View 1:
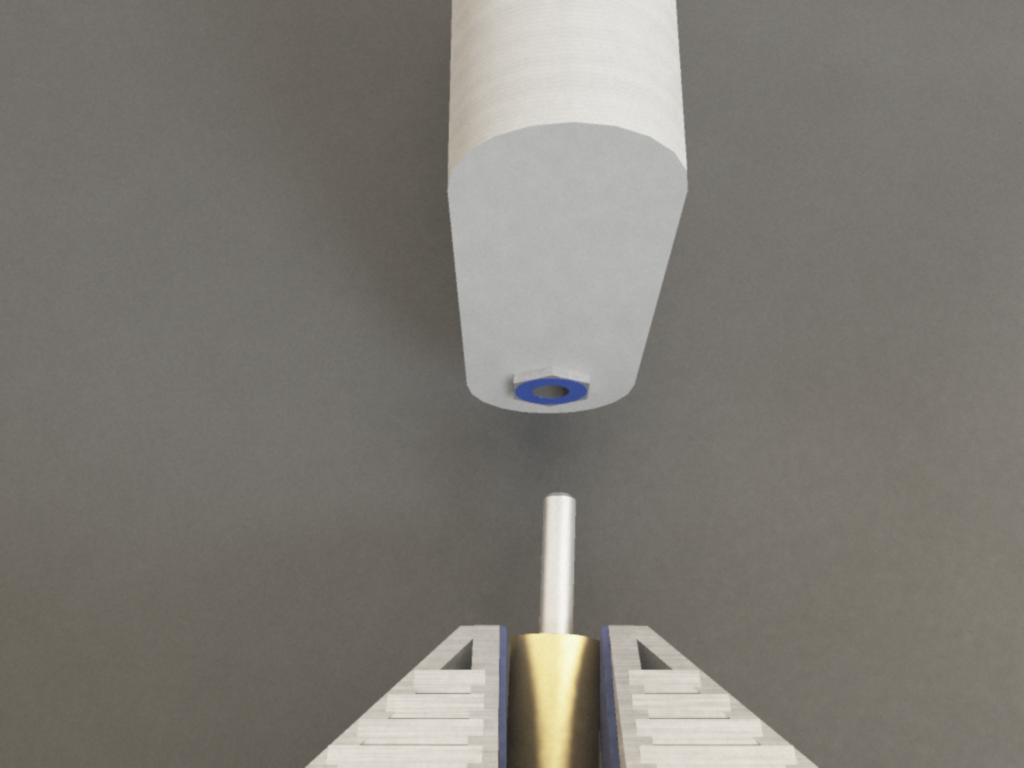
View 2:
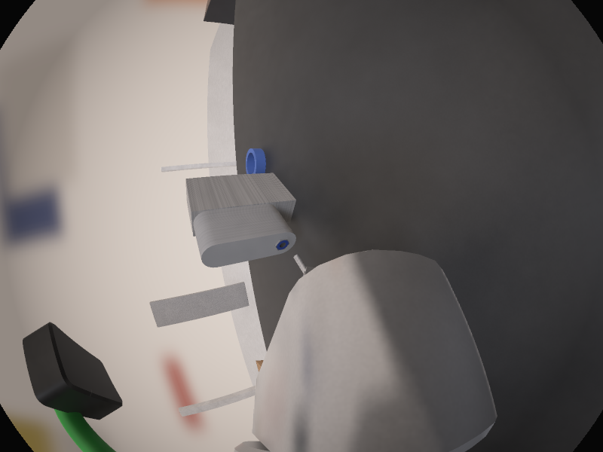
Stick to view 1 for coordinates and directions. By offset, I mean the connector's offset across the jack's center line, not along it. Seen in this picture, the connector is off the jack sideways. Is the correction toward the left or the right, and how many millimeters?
Toward the left, 0.9 mm
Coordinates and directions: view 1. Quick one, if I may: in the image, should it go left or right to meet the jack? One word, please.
left
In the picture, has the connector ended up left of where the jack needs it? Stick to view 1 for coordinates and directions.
No
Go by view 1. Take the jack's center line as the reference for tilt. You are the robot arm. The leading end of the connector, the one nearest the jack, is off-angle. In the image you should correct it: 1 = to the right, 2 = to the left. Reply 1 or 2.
2
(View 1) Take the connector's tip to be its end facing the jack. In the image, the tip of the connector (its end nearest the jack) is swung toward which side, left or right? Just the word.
right
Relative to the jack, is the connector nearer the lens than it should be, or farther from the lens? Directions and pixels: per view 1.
Farther
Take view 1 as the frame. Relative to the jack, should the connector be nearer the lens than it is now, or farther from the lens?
Nearer
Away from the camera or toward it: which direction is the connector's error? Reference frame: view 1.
Away from the camera.
